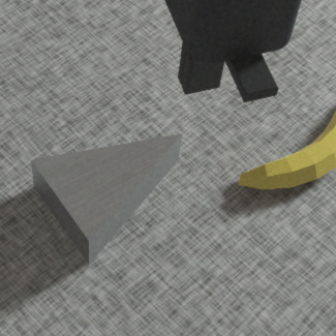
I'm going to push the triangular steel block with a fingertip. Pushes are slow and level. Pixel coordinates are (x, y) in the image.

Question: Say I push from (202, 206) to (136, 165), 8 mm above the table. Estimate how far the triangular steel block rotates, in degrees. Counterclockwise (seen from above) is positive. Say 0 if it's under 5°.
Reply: 28
